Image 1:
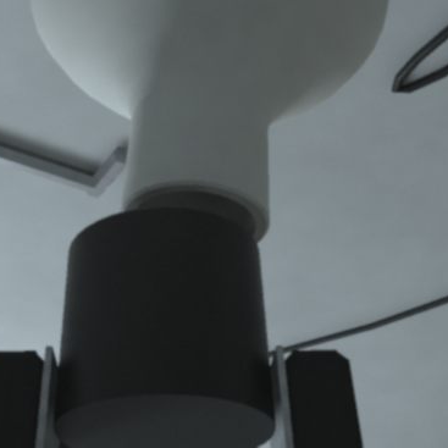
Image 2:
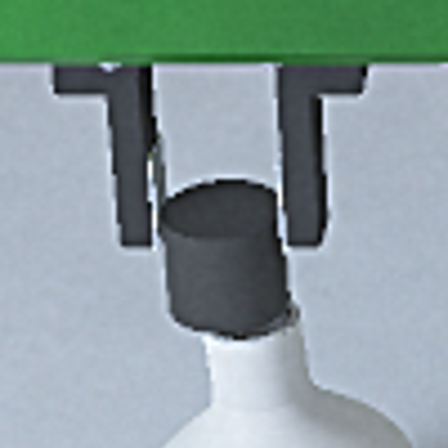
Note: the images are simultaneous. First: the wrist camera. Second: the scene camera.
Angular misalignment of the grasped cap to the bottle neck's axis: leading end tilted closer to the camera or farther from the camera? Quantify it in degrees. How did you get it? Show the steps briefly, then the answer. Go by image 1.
Leading end at [164, 256]
20 mm back along its center line: [164, 397]
If it were straight, that would be at [152, 397]
The difference has a component of 0.3 px closer to the camera
At about 2.64 px/mm, that's 0.3 / 2.64 = 0.1 mm
Its rear end leans asin(0.1 / 20) = 0° that way
Answer: 0 degrees
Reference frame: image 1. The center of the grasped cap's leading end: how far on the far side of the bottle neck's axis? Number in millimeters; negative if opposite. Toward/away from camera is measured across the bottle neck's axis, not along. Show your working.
Image 1: leading end at [164, 256], bottle neck at [194, 224]
Image 2: leading end at [229, 302], bottle neck at [251, 318]
Let g be the gap along the axis, d the offset away from image 1's camera, and s the offset to the right in image 1
s ≈ -4.1 mm
In image 1 it looks 4.8 mm out along the axis: 0.86 g + 0.5 d + 0.01 s = 4.8
In image 2 it looks 4.2 mm out along the axis: 0.86 g - 0.49 d - 0.12 s = 4.2
Solving: g = 5.0 mm, d = 1.1 mm
Answer: 1.1
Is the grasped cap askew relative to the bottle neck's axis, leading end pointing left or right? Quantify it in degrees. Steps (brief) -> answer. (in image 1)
Leading end at [164, 256]
20 mm back along its center line: [164, 397]
If it were straight, that would be at [152, 397]
The difference has a component of 11.8 px right
At about 7.83 px/mm, that's 11.8 / 7.83 = 1.5 mm
Its rear end leans asin(1.5 / 20) = 4° that way, so its leading end points left
Answer: Left, 4 degrees
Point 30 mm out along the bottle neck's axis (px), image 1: [182, 439]
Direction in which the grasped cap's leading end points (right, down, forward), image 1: [0.00, -0.76, 0.65]
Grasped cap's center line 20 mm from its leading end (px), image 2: [223, 225]
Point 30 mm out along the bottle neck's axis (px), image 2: [232, 202]
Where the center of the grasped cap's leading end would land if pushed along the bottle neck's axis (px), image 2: [232, 321]
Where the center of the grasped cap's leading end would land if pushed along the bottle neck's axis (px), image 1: [166, 226]
